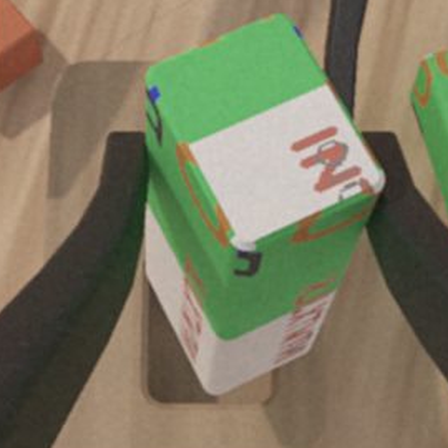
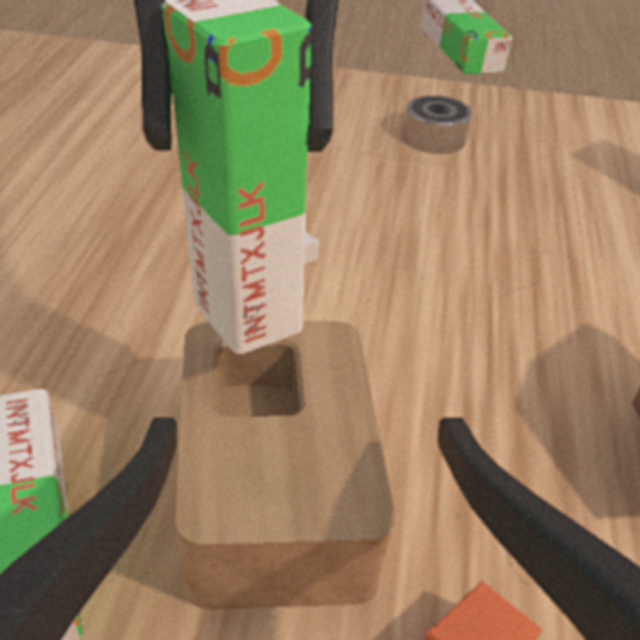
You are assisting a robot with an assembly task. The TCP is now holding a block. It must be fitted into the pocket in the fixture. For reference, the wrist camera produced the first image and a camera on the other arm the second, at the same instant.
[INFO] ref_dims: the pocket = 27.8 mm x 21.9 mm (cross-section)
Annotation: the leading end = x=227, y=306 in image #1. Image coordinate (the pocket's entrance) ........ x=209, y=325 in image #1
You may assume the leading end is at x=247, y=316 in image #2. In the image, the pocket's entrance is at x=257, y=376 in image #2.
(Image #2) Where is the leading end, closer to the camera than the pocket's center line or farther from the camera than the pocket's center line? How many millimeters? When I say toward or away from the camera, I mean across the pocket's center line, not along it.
farther, 2.3 mm
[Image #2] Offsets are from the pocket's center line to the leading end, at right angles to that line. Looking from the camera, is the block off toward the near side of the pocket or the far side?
Far side
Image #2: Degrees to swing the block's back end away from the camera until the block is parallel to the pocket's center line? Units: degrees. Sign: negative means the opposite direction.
-0.8
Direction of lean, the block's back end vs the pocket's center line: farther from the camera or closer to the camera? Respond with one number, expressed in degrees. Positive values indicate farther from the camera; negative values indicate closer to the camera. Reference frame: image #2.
0.8
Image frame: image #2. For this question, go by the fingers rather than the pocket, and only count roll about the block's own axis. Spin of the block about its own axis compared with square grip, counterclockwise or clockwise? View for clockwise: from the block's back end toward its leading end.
counterclockwise
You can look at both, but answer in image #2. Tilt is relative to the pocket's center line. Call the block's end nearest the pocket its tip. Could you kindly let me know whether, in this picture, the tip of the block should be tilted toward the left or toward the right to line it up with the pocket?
The tip should be tilted toward the left.
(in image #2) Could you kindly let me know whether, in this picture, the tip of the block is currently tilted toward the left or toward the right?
The tip is tilted toward the right.
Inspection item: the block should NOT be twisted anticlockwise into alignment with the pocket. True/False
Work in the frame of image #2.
True
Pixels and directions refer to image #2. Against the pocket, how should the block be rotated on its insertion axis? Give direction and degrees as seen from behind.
Clockwise 26.6°
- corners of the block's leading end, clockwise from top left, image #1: x=147, y=267, x=242, y=223, x=309, y=346, x=211, y=394
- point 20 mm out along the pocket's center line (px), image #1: x=211, y=288
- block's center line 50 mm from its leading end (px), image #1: x=250, y=191
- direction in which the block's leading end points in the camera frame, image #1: [-0.04, 0.40, 0.92]
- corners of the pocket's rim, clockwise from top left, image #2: x=216, y=342, x=294, y=341, x=301, y=412, x=216, y=414
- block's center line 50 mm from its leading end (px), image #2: x=239, y=119
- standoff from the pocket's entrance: 18.2 mm
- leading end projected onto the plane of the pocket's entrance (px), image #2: x=247, y=370
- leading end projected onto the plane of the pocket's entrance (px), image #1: x=224, y=338
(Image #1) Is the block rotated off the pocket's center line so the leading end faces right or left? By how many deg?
left, 1.8 degrees
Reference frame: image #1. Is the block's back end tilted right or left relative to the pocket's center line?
right
